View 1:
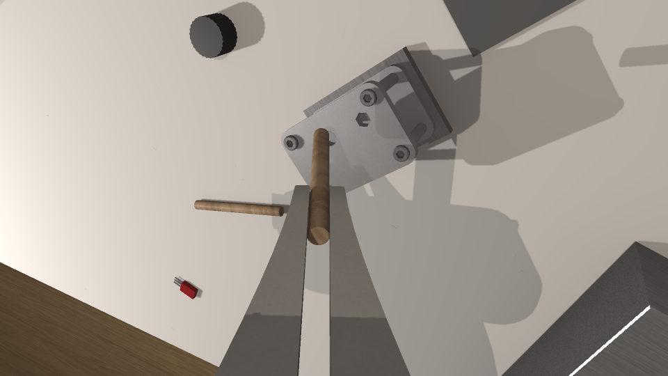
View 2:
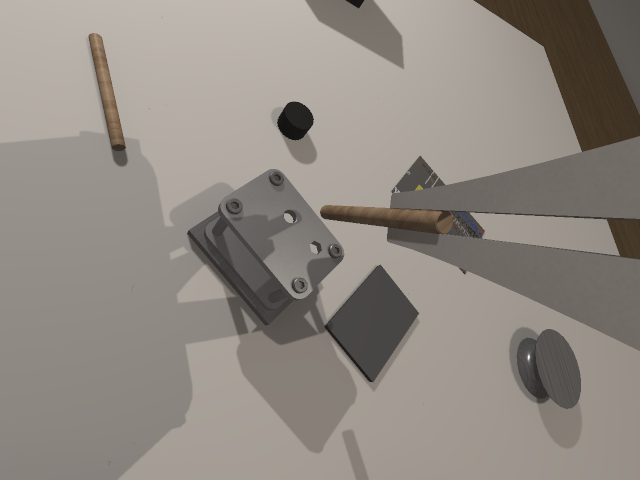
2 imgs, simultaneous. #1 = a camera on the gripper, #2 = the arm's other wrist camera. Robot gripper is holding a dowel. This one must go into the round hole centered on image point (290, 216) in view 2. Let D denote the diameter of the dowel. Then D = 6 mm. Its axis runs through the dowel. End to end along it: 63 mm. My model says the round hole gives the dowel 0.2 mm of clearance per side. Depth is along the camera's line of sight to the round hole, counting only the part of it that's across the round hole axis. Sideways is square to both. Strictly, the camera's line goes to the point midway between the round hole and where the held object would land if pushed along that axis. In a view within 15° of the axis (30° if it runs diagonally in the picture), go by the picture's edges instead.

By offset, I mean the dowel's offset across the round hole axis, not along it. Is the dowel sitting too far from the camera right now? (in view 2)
Yes
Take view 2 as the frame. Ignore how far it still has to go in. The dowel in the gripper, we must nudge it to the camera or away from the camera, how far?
To the camera, 4.1 mm.
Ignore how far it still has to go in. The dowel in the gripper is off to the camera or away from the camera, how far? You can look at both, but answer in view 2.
Away from the camera, 4.1 mm.
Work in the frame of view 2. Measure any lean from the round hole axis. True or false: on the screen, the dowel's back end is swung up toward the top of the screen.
False
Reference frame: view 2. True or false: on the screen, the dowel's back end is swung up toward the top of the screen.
False
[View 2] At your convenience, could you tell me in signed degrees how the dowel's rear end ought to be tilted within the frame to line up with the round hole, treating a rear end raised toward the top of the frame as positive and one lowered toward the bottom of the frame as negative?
+17°
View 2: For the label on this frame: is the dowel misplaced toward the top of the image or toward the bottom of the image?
Bottom
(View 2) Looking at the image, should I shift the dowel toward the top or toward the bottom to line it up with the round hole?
Shift it toward the top of the image.
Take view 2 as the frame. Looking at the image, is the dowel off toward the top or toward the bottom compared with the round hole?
It's off toward the bottom of the image.
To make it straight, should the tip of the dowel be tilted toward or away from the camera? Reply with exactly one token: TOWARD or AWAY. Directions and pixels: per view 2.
TOWARD
